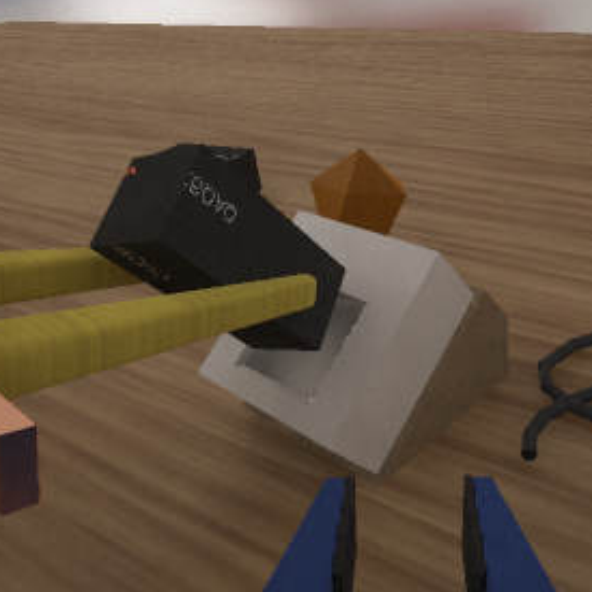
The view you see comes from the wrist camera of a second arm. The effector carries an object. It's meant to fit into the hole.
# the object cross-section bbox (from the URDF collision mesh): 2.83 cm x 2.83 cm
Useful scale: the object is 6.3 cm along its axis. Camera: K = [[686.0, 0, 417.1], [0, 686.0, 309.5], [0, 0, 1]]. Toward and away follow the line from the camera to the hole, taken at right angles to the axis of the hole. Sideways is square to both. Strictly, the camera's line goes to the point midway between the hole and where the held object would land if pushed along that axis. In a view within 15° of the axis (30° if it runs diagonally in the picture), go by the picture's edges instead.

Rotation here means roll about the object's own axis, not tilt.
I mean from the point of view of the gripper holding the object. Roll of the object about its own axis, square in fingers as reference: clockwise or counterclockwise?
counterclockwise
